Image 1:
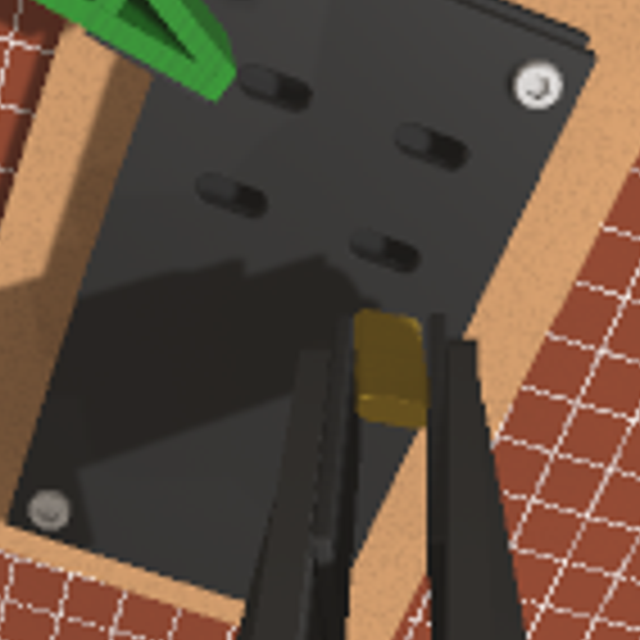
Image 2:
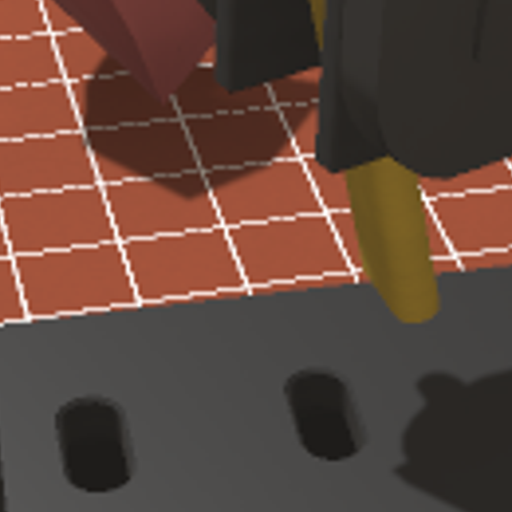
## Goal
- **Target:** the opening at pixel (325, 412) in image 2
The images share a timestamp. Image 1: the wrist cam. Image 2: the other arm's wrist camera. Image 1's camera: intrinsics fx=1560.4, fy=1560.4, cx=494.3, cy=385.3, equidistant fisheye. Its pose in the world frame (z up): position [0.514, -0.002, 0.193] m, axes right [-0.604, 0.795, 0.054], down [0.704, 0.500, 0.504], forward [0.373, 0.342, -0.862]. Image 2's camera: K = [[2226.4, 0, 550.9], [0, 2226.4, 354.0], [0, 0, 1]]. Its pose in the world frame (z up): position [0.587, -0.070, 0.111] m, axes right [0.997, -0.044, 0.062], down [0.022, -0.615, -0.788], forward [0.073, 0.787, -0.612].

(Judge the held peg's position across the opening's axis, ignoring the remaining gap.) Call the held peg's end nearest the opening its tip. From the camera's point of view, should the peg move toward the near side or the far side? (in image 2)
Toward the near side.
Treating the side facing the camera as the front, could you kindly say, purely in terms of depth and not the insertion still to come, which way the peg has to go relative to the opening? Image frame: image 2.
Toward the front
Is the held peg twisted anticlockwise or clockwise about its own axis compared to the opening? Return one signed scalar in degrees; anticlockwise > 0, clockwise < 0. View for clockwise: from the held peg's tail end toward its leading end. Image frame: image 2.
+10
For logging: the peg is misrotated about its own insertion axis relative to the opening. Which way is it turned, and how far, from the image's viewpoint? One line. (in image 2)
counterclockwise 10 degrees
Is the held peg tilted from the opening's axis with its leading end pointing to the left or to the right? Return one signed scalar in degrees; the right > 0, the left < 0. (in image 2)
+9
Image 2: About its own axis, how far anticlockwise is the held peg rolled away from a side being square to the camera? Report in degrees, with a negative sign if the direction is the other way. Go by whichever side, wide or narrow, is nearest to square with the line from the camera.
+16
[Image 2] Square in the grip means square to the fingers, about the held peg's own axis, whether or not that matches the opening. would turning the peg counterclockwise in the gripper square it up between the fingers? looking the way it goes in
yes
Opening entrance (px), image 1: (383, 252)
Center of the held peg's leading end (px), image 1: (386, 324)
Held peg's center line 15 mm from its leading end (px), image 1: (390, 366)
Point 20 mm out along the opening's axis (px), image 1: (382, 327)
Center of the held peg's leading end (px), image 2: (401, 287)
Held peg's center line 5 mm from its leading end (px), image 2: (390, 228)
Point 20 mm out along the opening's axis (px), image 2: (325, 160)
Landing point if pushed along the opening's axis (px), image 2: (398, 378)
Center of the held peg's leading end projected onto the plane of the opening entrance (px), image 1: (386, 296)
